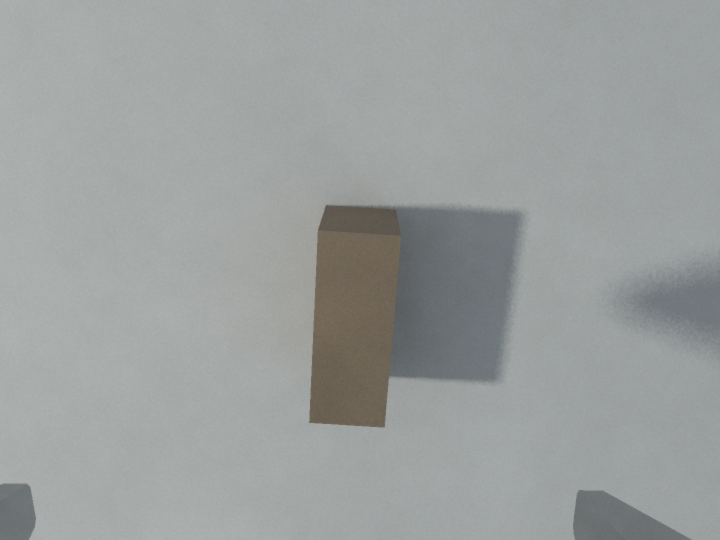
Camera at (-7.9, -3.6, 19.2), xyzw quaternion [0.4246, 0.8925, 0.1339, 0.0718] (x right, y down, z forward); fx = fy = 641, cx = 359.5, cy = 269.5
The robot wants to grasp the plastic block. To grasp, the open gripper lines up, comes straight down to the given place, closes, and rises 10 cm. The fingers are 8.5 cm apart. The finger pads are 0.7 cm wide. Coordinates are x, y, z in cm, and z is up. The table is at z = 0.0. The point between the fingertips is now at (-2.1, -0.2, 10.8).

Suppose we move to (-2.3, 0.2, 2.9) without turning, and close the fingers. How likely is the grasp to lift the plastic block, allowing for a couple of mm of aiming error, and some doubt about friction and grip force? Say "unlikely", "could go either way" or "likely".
could go either way
